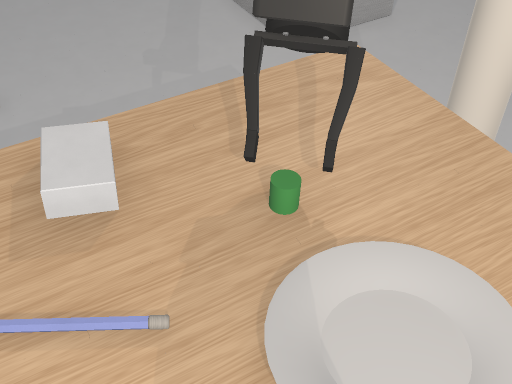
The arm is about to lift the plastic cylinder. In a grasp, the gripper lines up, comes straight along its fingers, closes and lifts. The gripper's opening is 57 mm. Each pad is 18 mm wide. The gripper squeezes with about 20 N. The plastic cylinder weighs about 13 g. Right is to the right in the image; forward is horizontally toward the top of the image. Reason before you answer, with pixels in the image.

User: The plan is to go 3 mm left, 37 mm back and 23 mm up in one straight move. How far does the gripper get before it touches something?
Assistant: Path of the gripper's tip: (288, 164) to (288, 172)
Height above the table: 31 mm to 54 mm
Nothing is in the way.
Answer: All the way
